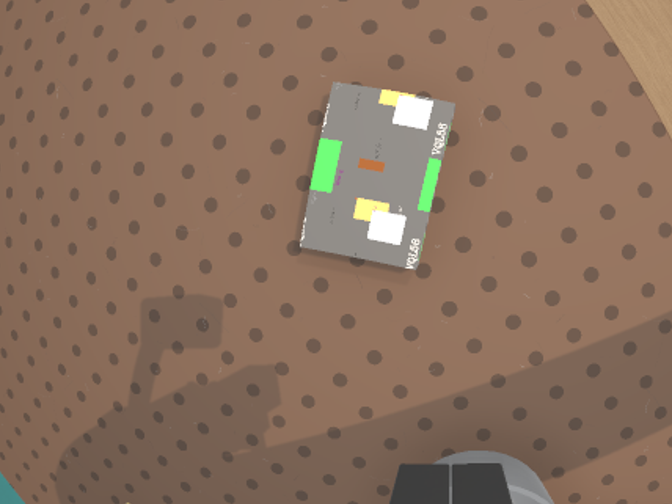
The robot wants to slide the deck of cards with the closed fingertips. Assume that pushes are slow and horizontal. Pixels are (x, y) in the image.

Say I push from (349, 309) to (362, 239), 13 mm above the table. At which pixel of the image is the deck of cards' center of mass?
(376, 174)

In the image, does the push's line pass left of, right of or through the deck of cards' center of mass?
Through it

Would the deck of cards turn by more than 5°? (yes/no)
no
